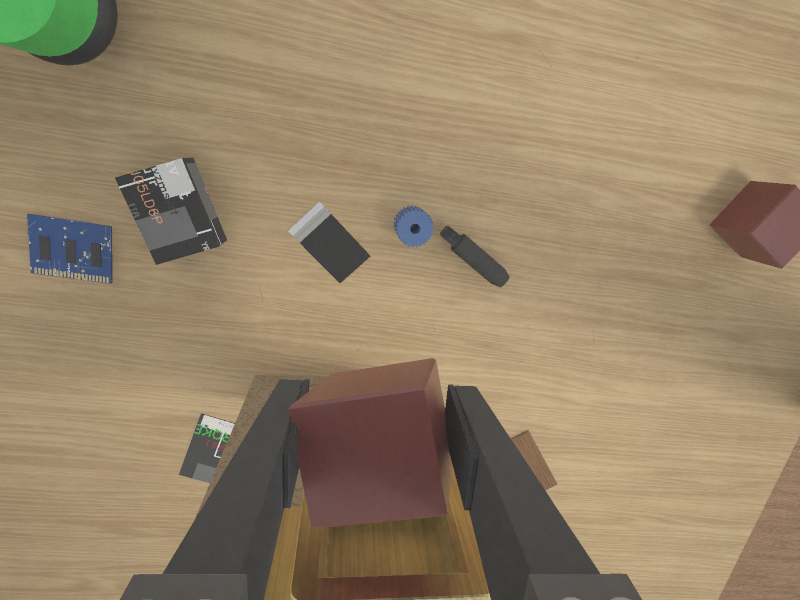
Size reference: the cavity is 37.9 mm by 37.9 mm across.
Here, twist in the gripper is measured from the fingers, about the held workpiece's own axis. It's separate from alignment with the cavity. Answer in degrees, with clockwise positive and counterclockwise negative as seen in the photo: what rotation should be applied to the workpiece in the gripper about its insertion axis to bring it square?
-14°
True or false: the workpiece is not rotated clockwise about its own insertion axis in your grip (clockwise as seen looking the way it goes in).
False
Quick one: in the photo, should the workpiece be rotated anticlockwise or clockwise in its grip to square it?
It should be rotated anticlockwise in its grip.
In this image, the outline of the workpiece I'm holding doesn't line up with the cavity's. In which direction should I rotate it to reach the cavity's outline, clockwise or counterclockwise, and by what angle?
Counterclockwise, 14°.
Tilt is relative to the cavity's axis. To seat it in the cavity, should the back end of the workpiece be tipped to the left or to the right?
right
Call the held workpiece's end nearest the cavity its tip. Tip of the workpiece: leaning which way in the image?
Right
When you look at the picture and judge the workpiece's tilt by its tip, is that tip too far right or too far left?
The tip is too far right.
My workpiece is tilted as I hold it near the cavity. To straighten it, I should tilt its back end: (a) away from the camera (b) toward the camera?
b
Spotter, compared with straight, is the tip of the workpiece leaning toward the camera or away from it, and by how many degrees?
Toward the camera, 15°
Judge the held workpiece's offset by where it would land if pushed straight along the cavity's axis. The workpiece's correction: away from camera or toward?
Away from the camera.
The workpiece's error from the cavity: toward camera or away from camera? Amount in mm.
Toward camera, 3.0 mm.
